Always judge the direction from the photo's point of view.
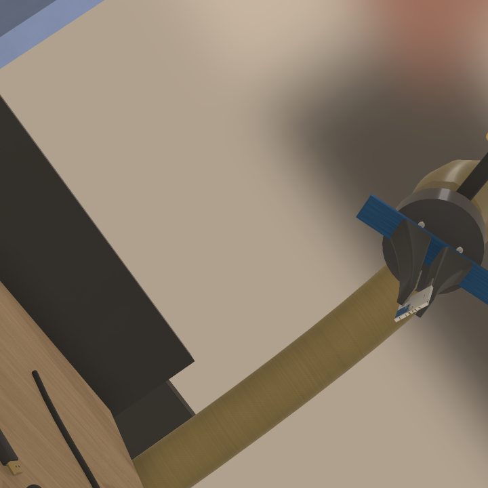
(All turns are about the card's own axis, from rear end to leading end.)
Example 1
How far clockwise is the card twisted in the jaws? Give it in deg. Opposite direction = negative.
24
